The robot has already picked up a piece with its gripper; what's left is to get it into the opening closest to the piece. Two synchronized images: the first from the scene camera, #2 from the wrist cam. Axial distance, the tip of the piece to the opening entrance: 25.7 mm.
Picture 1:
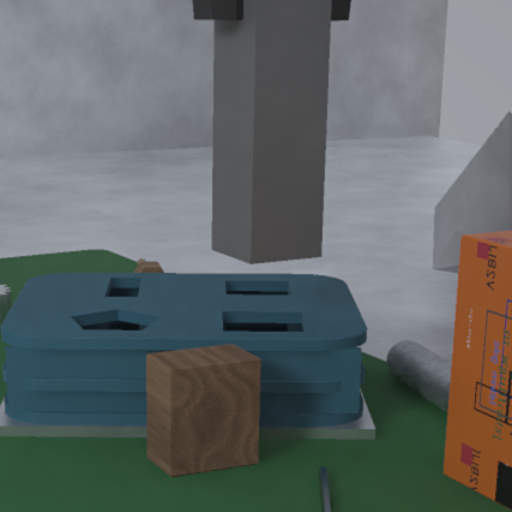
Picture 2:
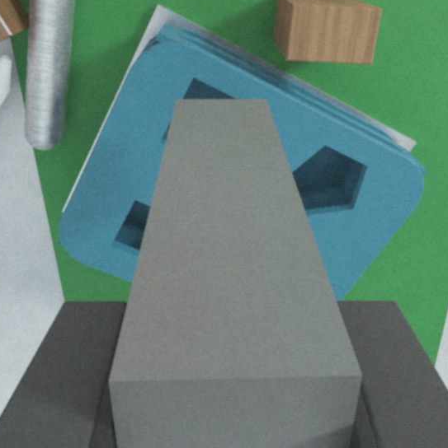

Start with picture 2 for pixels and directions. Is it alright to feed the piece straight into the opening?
No. Roll the piece 28° clockwise, as seen from its tail end. Move the piece 3.5 mm left and 6.0 mm farther from the camera. Then push it straight in.
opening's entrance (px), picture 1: [263, 321]
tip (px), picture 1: [265, 253]
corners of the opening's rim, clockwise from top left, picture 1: [222, 311], [301, 311], [307, 331], [223, 331]
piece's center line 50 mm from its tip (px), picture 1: [269, 103]
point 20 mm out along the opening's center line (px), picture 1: [265, 265]
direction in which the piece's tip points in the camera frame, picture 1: [0.00, 0.94, 0.34]
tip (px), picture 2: [221, 140]
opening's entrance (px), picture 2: [211, 127]
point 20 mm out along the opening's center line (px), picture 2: [210, 150]
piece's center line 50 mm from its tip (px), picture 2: [225, 233]
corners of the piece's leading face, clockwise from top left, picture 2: [176, 99], [266, 99], [262, 178], [179, 178]
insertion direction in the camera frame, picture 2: [-0.04, -0.39, 0.92]
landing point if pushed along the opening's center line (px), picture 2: [220, 112]
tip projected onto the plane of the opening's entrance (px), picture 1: [264, 326]
